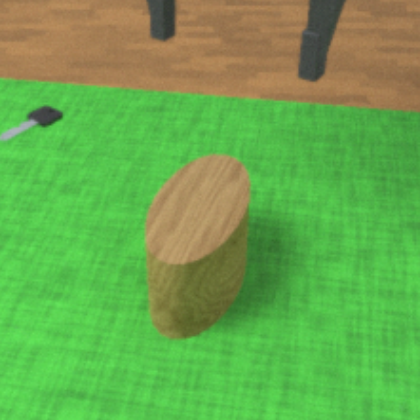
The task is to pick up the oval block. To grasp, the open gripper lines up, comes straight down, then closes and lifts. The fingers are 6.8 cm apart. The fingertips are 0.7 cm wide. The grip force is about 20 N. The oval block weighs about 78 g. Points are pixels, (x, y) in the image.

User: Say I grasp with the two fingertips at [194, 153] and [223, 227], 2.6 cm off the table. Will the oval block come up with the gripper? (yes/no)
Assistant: no
